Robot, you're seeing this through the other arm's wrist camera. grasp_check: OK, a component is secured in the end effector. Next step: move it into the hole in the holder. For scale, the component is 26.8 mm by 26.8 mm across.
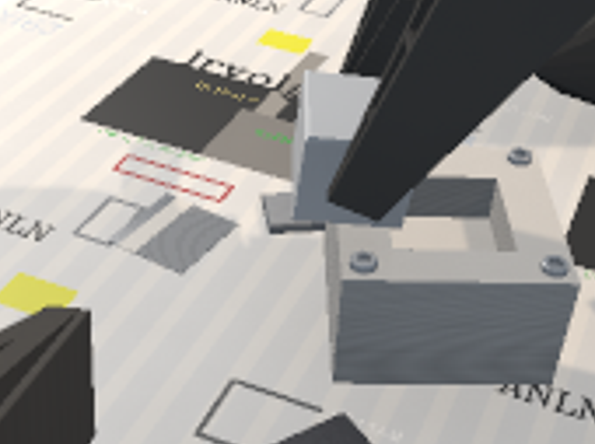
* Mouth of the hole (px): (447, 211)
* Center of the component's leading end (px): (345, 189)
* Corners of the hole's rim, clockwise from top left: (382, 174), (497, 178), (517, 251), (392, 248)
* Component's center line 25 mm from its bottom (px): (361, 110)
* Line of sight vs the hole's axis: 54°
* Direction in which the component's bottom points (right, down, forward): [-0.17, 0.68, 0.71]
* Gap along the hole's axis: 6.9 mm
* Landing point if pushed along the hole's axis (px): (343, 211)

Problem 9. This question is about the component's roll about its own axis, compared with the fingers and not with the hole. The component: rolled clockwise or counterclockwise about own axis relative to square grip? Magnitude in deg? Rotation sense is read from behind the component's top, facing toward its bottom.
0°

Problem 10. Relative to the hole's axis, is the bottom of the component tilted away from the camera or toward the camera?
Away

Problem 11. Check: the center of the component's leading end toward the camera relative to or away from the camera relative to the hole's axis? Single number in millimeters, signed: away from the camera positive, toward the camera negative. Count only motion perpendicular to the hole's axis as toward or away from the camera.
-5.8

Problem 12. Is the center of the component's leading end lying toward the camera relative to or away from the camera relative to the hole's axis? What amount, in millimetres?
Toward, 5.8 mm

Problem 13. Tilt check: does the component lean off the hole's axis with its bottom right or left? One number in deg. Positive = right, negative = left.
-5

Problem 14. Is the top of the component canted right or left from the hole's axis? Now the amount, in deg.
Right, 5°

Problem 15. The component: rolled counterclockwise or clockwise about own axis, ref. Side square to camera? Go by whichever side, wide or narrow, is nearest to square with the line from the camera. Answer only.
Counterclockwise
